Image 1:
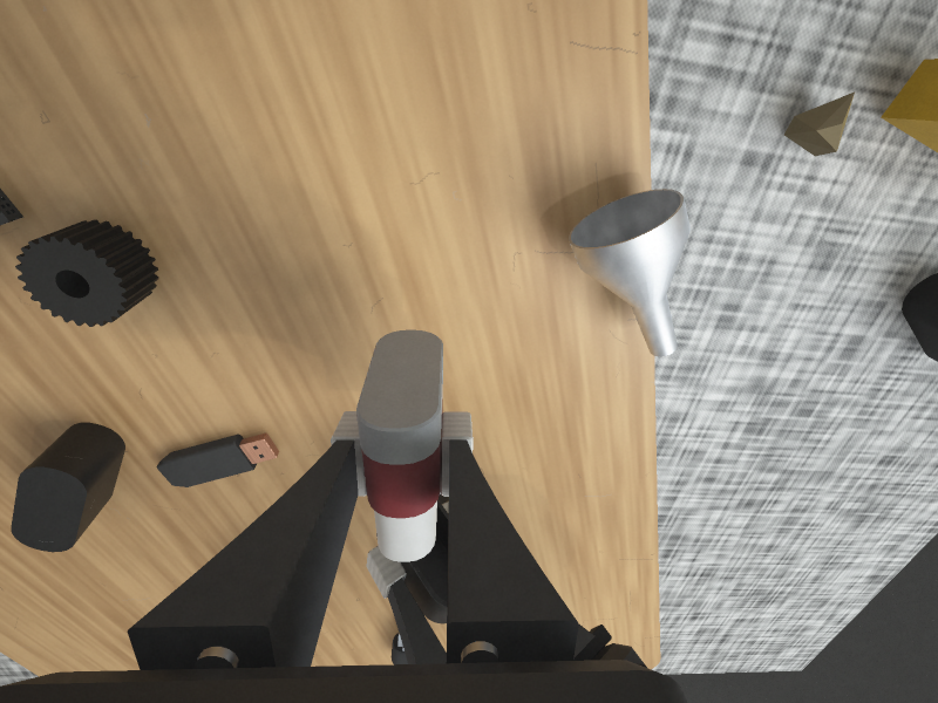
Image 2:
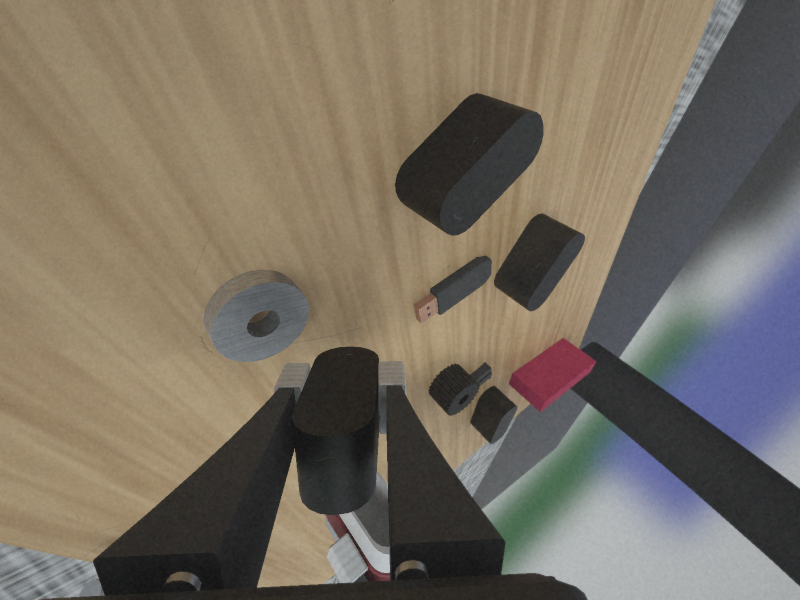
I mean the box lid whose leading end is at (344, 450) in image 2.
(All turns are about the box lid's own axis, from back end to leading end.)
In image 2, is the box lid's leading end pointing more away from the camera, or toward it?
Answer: away

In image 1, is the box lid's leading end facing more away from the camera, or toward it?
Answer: toward

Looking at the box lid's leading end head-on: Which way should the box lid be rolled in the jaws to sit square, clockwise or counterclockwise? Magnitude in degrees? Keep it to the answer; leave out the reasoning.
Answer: clockwise, 2 degrees

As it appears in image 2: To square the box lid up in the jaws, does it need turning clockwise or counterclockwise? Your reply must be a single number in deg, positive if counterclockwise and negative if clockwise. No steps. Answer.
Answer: 2

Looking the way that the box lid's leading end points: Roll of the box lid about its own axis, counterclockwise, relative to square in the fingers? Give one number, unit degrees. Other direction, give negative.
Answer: -2
